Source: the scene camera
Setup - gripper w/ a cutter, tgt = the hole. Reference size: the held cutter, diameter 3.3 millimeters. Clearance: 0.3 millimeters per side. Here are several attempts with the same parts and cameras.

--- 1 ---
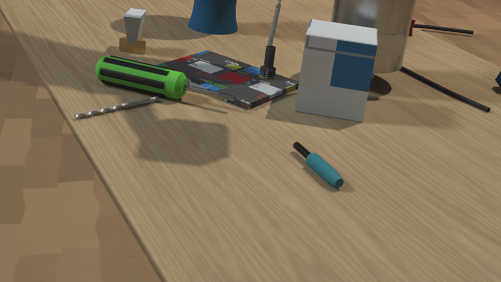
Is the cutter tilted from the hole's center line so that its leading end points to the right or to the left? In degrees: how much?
left, 5.3°
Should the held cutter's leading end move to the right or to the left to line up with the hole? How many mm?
right, 1 mm
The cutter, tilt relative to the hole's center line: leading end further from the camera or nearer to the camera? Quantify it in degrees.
nearer, 1.6°
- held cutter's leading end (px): (269, 45)
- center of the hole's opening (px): (270, 46)
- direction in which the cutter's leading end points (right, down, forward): [-0.20, 0.90, 0.39]
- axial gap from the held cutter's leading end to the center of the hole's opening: 1 mm

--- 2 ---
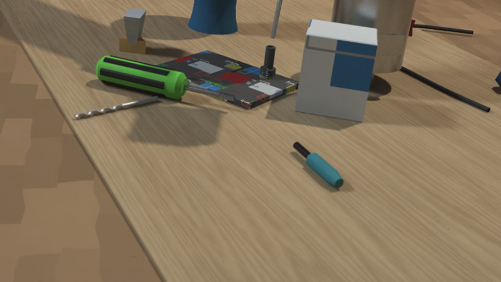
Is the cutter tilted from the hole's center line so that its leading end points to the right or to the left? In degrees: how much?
left, 4.0°
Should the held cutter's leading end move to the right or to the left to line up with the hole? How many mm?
0 mm
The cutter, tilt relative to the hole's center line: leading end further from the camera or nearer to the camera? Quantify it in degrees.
0.0°
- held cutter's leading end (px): (272, 37)
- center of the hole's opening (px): (270, 46)
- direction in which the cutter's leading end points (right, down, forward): [-0.18, 0.89, 0.42]
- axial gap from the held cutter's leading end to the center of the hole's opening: 6 mm

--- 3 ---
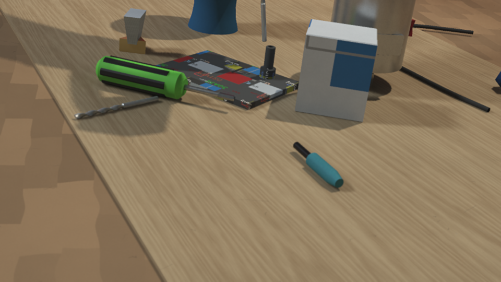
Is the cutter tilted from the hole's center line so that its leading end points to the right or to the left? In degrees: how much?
right, 9.1°
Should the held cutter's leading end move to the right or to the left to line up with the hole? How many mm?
right, 5 mm
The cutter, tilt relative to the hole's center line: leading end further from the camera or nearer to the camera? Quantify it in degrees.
nearer, 7.7°
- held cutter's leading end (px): (264, 41)
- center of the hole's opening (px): (270, 46)
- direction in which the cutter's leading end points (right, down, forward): [0.04, 0.96, 0.29]
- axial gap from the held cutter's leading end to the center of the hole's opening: 0 mm
